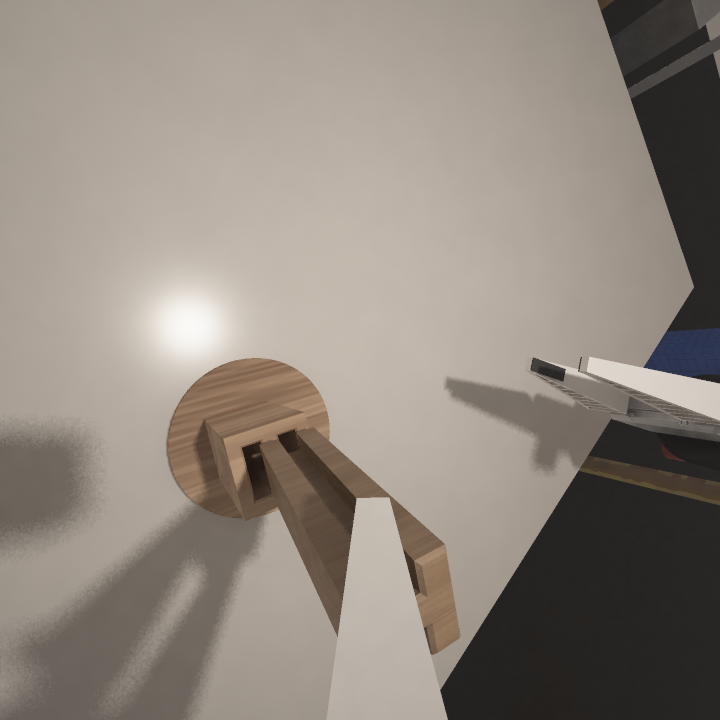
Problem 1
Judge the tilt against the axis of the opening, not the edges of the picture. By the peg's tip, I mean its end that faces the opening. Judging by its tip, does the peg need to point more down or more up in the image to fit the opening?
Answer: down
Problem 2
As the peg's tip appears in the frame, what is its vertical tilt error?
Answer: Tip tilted up
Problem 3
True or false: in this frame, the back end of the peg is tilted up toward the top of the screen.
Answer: False
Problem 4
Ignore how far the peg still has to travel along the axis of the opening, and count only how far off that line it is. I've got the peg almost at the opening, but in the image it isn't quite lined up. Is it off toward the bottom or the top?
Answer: top
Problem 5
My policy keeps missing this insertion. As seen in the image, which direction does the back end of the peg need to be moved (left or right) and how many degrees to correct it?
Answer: Right, 5 degrees
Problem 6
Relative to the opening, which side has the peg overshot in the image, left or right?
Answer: Right
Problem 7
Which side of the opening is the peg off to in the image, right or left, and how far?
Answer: Right, 6.7 mm
